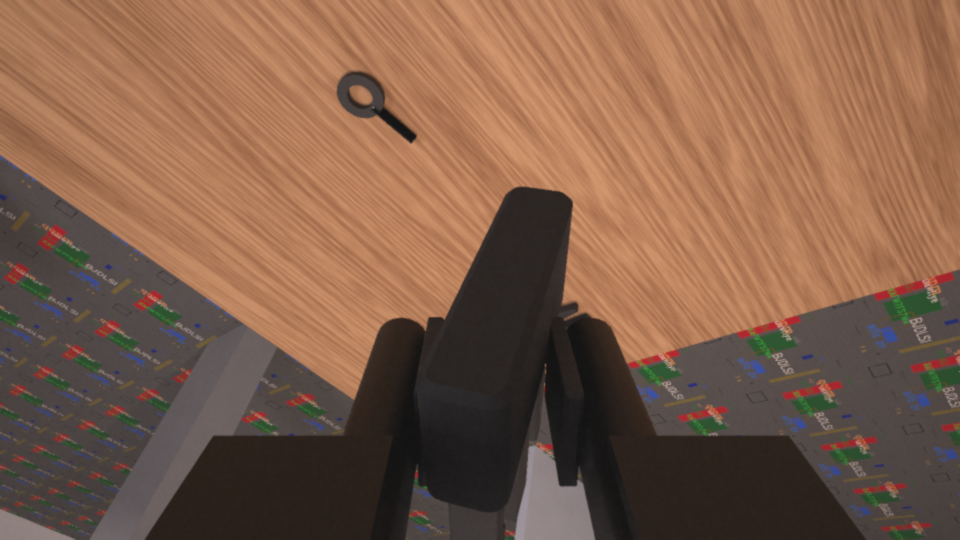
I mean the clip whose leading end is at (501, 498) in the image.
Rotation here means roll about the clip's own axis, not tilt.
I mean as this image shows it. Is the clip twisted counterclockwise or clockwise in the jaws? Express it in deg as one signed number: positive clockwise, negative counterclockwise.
+15
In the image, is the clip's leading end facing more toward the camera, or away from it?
Away
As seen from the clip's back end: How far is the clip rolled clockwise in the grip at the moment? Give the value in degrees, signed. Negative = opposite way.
+15
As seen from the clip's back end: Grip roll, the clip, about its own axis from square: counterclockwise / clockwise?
Clockwise
